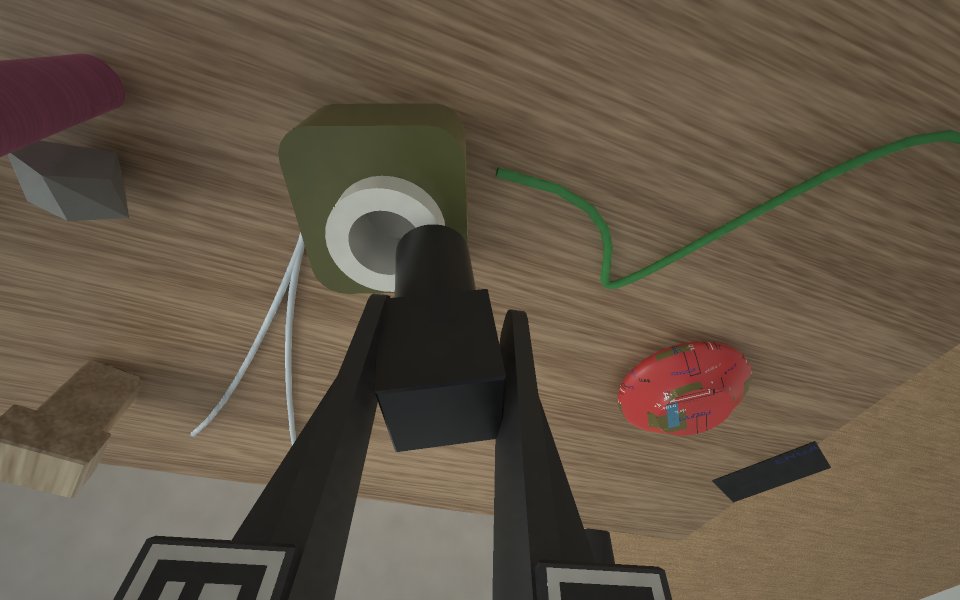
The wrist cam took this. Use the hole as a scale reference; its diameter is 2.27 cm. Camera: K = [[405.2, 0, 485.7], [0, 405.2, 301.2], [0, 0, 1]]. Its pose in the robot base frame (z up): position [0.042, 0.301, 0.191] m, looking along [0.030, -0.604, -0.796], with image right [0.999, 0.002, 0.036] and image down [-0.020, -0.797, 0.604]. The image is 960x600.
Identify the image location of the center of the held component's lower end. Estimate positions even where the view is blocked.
x=432, y=251

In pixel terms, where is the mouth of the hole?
x=385, y=244

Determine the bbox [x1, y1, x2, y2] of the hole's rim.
[348, 210, 422, 274]

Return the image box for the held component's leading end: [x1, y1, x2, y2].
[402, 226, 461, 273]

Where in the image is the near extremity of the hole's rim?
x=391, y=212

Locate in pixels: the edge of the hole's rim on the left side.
x=348, y=235

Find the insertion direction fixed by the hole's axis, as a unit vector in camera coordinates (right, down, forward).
[-0.04, -0.60, 0.80]

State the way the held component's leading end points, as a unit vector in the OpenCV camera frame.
[-0.14, -0.70, 0.70]

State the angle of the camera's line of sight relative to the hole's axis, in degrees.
31 degrees

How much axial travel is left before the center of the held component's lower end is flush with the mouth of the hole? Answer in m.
0.0017 m

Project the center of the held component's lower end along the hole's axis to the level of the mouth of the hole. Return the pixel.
x=432, y=248

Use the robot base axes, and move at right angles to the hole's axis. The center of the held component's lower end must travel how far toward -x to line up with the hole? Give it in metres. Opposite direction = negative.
0.0146

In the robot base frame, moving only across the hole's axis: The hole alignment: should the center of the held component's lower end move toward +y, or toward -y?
+y

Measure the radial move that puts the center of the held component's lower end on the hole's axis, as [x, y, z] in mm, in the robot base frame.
[-14.6, 1.7, 0.0]

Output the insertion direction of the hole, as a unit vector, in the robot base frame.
[0.00, 0.00, -1.00]

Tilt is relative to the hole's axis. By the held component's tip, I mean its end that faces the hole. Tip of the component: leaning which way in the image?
Left

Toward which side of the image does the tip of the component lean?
Left

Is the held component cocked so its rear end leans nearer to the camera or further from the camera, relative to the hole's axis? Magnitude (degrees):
Further, 5 degrees

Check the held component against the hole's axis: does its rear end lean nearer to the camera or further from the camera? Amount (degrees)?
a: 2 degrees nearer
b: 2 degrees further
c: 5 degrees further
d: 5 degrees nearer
c
